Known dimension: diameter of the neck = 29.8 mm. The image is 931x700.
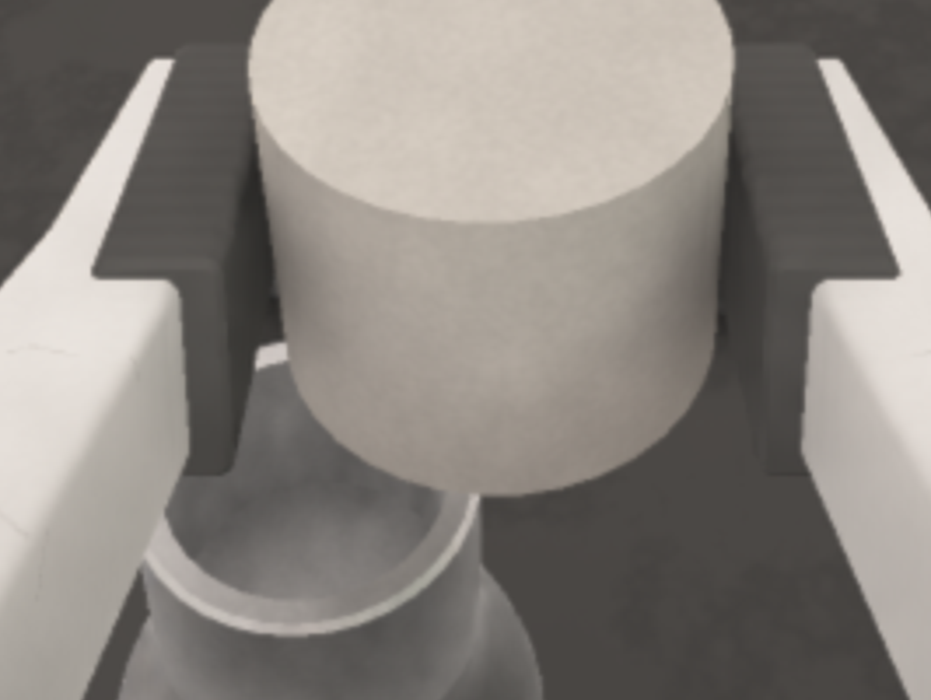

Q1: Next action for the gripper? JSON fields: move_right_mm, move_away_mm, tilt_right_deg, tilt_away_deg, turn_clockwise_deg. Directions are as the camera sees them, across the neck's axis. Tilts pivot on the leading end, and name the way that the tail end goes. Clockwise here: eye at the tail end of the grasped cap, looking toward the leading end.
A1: {"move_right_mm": -16.7, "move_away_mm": -1.2, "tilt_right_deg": 1, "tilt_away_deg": -1, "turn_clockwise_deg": 0}
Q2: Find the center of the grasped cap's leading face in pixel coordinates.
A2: (500, 318)
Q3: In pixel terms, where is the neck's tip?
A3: (305, 472)
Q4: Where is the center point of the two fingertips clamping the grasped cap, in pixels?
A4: (495, 134)
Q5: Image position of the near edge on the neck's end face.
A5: (306, 623)
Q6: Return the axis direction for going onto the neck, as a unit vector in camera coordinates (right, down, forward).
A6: [0.00, 0.79, 0.62]
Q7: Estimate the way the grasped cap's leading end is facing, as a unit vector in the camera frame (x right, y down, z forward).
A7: [0.02, 0.80, 0.60]
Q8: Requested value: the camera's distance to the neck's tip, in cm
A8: 16.6 cm
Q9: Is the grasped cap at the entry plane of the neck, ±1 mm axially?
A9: no
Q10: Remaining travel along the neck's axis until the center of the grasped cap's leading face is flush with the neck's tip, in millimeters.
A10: 16.9 mm
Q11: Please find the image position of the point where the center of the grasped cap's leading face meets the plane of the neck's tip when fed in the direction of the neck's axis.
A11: (499, 447)
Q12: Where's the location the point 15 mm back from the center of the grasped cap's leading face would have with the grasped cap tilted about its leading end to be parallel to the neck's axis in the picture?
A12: (500, 187)
